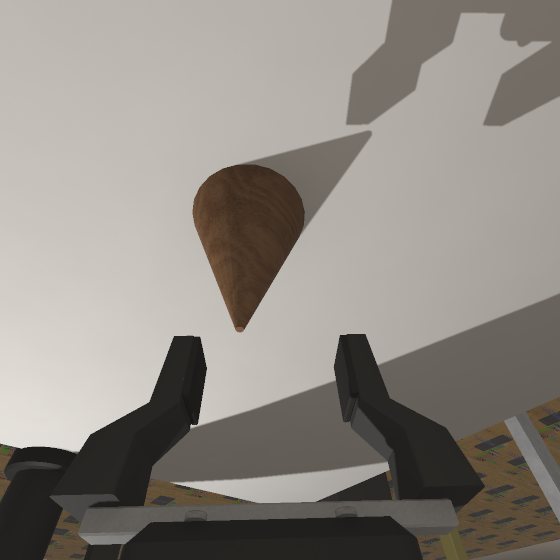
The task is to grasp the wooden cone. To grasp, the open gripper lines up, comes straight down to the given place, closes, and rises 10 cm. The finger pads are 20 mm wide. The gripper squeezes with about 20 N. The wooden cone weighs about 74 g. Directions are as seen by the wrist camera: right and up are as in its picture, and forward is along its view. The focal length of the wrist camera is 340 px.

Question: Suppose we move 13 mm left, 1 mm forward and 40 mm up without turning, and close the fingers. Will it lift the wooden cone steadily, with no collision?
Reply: No

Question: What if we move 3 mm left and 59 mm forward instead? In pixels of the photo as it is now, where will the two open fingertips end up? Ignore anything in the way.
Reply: (222, 329) and (313, 328)

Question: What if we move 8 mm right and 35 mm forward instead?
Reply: (236, 336) and (340, 335)
